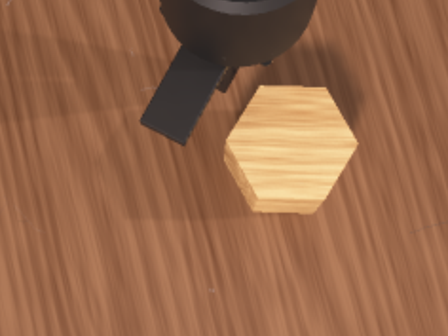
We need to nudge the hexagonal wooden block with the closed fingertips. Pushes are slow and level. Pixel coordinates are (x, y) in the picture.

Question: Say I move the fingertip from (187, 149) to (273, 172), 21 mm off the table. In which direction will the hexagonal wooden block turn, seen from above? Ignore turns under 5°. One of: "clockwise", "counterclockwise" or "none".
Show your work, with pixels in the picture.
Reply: In the picture, it goes mostly right.
The center of mass is at (287, 152).
The push's line passes below the center of mass.
Pushing right, below the center of mass, turns it counterclockwise.
Answer: counterclockwise
